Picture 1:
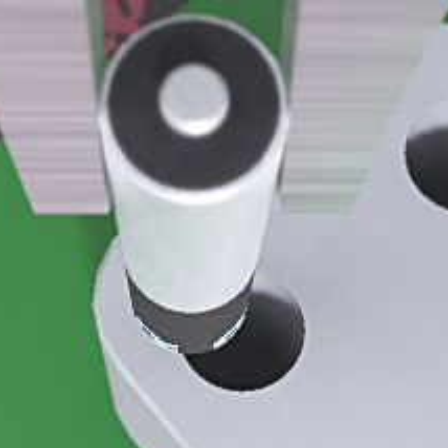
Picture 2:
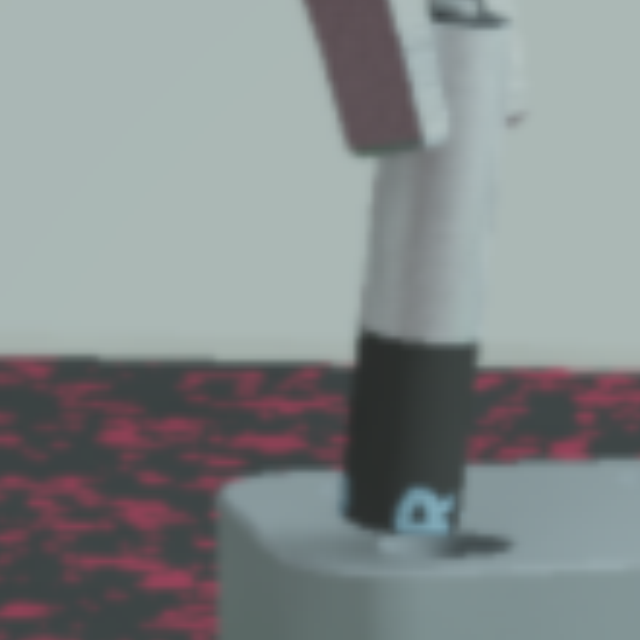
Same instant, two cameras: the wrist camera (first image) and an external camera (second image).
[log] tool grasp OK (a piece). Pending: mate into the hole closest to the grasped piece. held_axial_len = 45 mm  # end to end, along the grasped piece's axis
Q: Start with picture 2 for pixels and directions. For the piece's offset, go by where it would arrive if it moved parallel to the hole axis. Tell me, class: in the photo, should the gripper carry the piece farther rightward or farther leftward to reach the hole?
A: It should carry it farther rightward.
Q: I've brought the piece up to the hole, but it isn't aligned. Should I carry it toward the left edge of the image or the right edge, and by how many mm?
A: The right edge, 4.2 mm
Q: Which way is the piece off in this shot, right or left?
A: It's off to the left.
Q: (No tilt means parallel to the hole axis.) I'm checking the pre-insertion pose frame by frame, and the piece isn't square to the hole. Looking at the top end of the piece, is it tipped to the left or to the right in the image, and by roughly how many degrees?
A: To the right, about 6°
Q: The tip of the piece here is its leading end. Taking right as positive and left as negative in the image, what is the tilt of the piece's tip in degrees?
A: -6°
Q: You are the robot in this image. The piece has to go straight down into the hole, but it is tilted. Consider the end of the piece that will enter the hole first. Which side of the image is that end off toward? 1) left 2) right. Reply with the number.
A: 1
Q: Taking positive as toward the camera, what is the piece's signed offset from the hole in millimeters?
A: +3.3 mm
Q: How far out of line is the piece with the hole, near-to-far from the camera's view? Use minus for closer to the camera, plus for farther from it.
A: -3.3 mm
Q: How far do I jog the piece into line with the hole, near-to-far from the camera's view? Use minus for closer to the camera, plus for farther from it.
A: +3.3 mm
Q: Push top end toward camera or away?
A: away
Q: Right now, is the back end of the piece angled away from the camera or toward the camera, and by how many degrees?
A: Toward the camera, 3 degrees
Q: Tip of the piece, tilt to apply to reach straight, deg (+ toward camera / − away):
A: 3°
